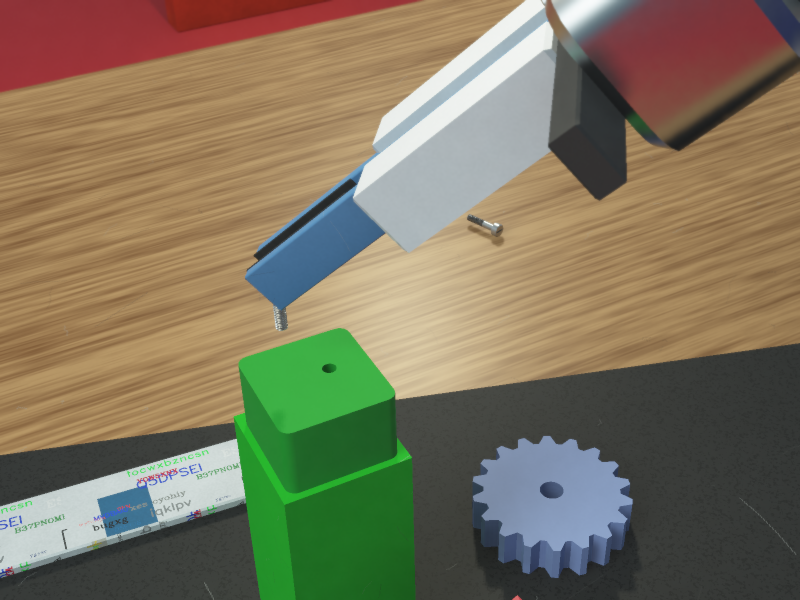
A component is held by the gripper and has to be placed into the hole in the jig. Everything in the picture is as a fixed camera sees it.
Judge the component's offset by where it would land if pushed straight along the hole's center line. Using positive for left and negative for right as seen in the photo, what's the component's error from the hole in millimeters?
+10 mm
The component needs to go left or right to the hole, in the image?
Right
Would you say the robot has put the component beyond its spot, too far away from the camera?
Yes
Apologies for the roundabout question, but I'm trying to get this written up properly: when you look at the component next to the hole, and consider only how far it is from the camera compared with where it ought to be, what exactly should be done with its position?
Move it closer to the camera
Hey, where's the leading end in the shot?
[281, 327]
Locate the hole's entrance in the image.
[329, 368]
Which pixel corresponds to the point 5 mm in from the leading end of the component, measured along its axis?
[279, 310]
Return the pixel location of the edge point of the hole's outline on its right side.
[336, 367]
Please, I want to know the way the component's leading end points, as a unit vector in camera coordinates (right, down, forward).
[0.04, 0.82, 0.57]
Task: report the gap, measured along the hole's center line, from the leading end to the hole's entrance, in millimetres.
11
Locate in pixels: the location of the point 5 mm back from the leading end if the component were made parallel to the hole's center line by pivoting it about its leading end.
[280, 310]
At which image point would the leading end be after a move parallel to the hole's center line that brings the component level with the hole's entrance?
[286, 365]
